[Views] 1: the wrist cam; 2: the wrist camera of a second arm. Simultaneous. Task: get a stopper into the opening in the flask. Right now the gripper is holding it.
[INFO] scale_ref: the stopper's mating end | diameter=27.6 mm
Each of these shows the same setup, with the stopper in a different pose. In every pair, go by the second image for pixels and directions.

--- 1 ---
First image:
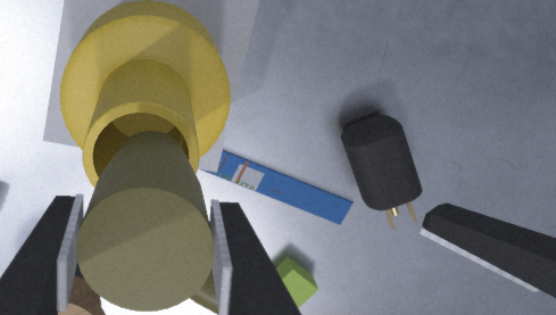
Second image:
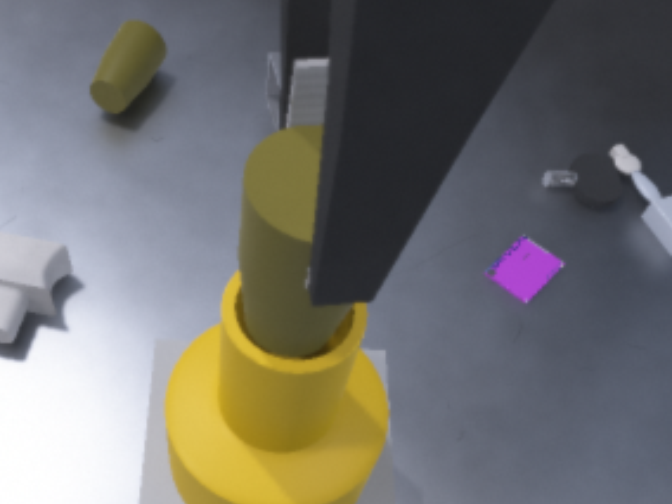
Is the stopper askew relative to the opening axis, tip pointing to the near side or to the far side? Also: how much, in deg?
1 deg to the near side
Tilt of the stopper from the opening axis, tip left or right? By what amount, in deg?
2 deg left
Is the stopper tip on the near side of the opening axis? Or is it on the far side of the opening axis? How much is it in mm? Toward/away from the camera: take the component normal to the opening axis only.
3.4 mm to the near side
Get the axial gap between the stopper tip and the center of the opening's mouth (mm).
0.6

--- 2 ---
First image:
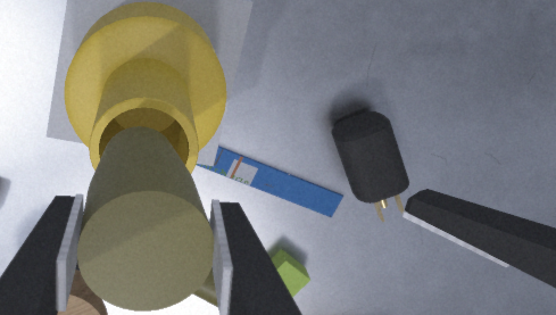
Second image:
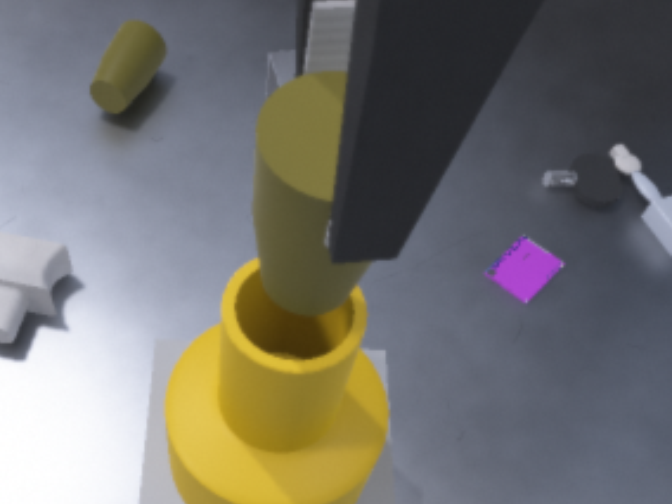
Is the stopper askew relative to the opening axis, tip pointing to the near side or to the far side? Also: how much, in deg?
3 deg to the far side
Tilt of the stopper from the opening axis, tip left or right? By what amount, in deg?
1 deg left
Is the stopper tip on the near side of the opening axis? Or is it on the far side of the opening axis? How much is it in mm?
1.9 mm to the far side
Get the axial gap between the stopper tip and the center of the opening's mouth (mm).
11.1

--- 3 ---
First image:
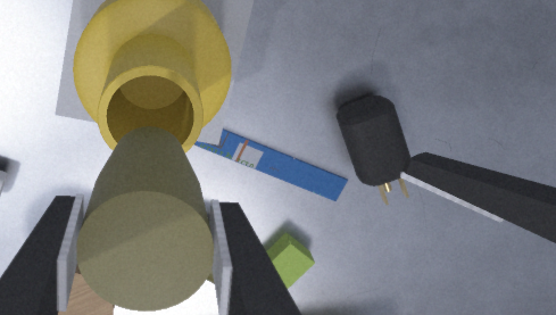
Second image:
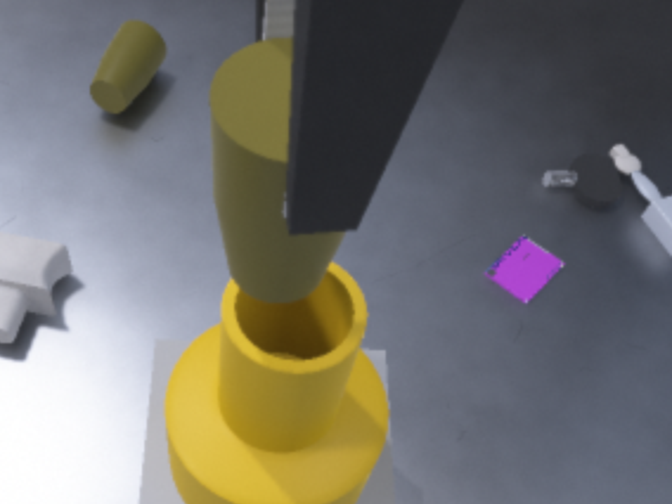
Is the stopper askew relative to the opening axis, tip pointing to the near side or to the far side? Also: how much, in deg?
0 deg
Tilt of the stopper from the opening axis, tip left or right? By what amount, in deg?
0 deg
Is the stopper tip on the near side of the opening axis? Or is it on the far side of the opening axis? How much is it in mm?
1.7 mm to the near side
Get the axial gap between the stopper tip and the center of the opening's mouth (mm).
18.7

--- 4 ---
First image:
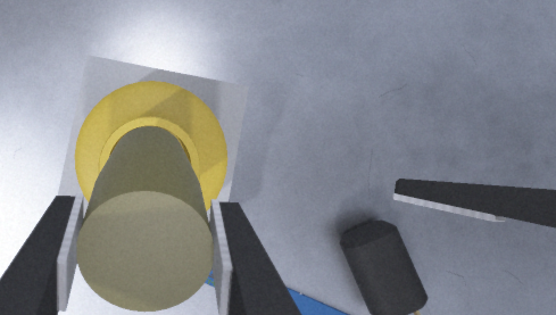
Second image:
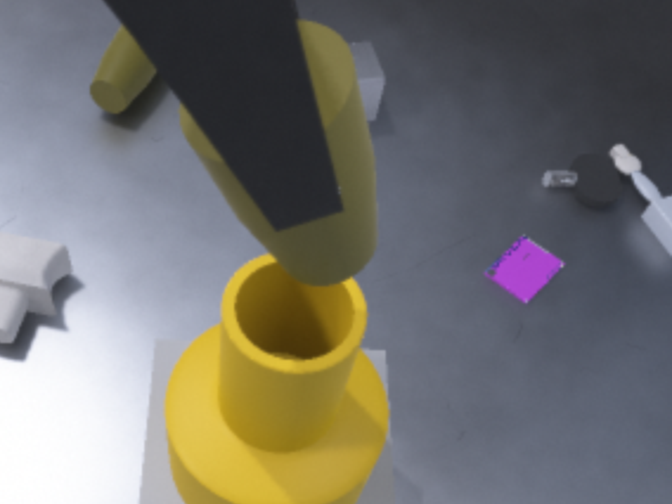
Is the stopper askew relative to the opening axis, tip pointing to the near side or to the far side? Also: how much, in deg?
8 deg to the far side
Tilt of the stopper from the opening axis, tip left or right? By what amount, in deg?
20 deg right
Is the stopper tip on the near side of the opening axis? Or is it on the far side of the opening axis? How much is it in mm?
1.5 mm to the far side
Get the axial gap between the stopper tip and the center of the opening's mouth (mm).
24.1

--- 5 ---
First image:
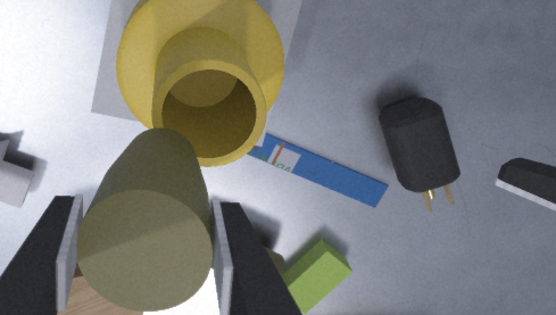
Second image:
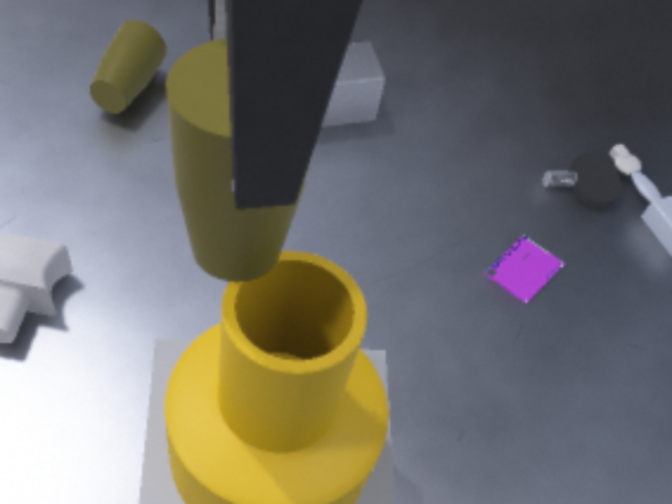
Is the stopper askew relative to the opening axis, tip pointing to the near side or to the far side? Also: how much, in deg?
4 deg to the near side
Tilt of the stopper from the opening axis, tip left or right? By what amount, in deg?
1 deg right
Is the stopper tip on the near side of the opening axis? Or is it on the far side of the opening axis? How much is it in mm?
10.3 mm to the far side
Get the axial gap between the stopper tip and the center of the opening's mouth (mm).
7.1

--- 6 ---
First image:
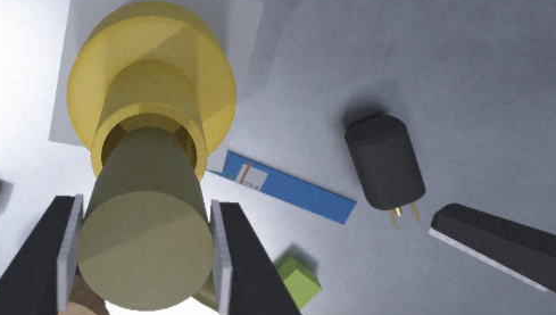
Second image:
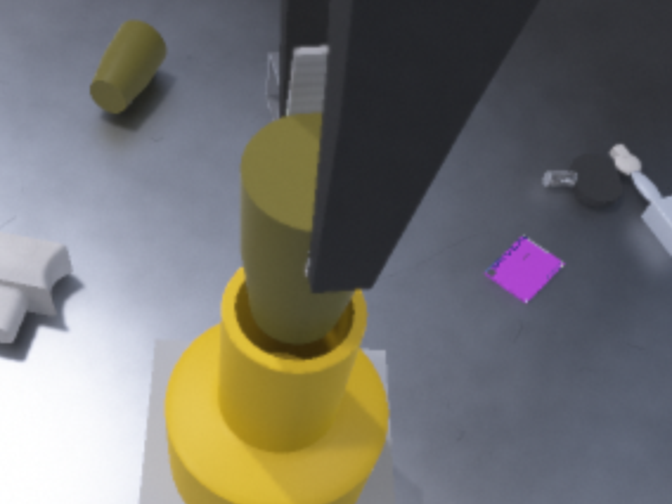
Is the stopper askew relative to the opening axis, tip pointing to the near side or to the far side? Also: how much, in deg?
0 deg
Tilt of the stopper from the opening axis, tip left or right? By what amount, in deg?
0 deg
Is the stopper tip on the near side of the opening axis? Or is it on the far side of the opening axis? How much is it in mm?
0.0 mm
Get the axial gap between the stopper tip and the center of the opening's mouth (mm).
1.1
